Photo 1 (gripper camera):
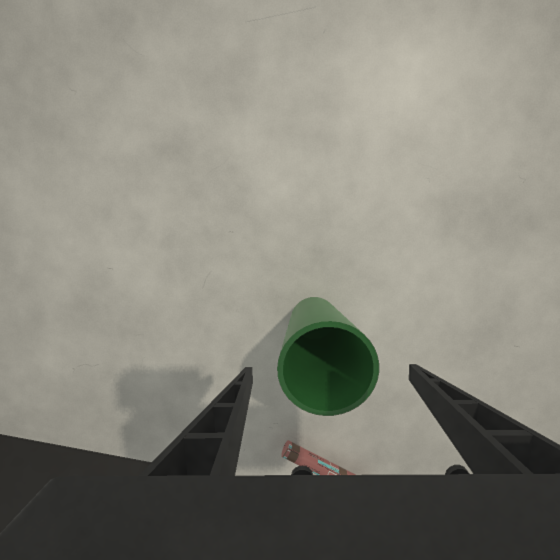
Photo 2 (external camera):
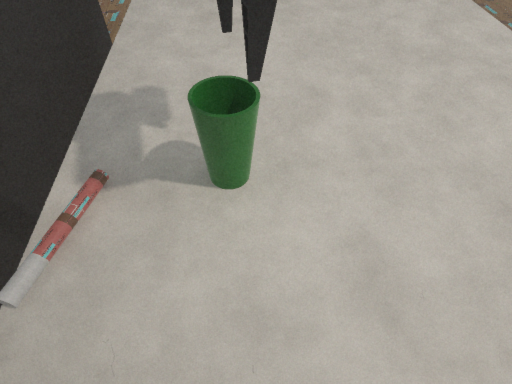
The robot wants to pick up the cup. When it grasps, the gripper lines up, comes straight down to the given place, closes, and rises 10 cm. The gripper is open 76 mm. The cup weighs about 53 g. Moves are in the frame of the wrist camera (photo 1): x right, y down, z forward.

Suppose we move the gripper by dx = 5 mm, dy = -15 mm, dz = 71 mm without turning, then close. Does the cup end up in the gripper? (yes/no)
yes
